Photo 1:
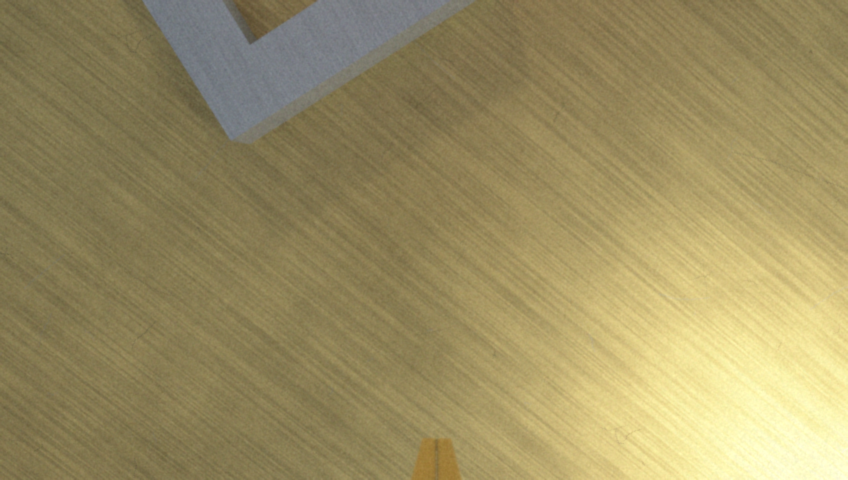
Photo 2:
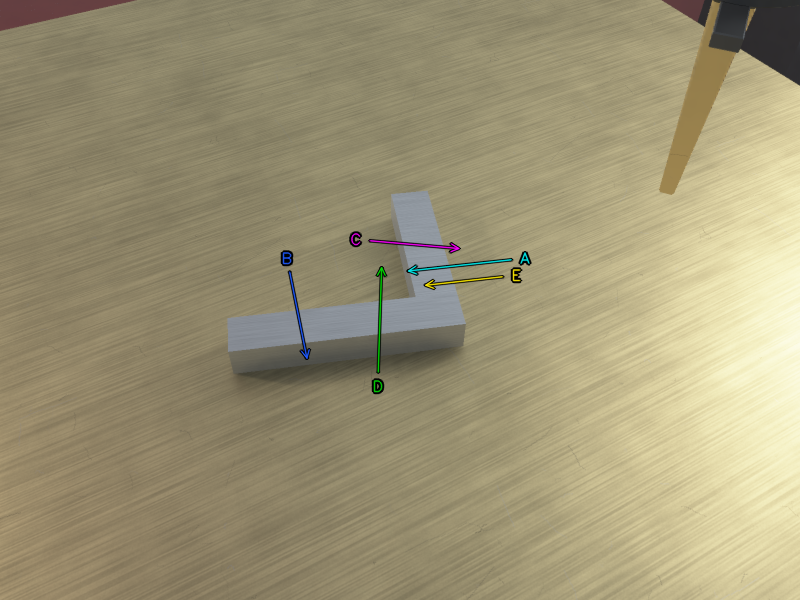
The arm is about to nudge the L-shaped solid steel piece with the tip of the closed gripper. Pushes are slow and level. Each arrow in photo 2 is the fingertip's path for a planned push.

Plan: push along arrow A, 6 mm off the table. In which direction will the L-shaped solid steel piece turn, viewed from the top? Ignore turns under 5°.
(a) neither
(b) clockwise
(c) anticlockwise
c
